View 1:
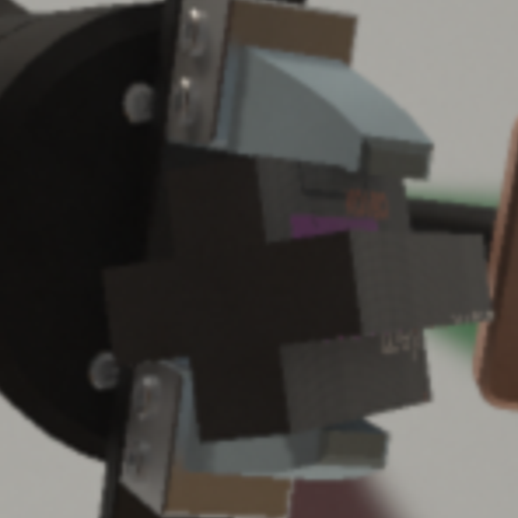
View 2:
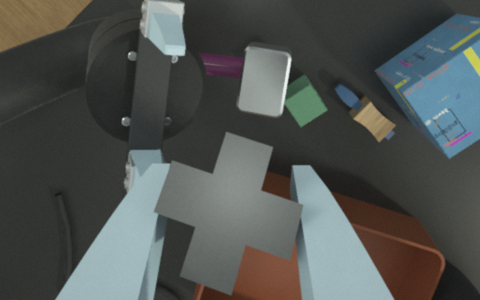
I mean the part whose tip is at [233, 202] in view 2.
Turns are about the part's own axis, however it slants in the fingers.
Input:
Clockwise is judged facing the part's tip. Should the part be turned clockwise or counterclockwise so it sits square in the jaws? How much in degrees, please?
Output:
Clockwise, 17°

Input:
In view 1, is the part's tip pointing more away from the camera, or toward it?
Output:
Toward

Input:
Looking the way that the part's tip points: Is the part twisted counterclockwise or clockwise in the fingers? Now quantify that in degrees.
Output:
Clockwise, 17°

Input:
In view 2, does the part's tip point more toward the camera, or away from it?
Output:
Away
